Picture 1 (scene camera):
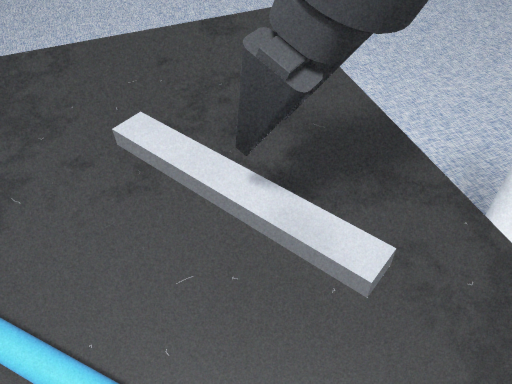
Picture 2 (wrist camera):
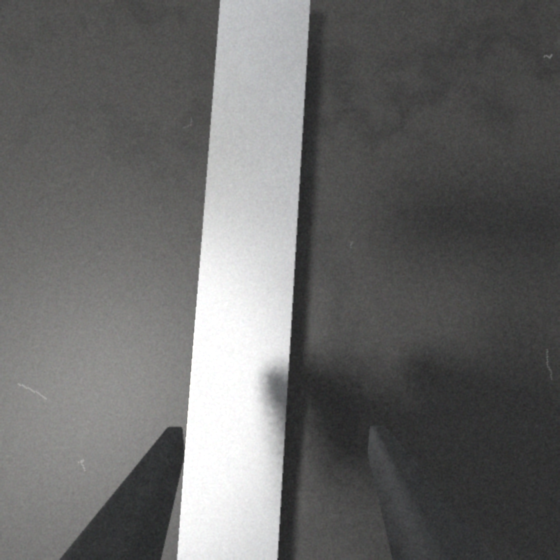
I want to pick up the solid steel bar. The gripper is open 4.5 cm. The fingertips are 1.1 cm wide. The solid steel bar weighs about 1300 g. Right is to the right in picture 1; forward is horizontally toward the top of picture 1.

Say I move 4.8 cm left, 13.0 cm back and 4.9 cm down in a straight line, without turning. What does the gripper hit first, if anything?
Nothing
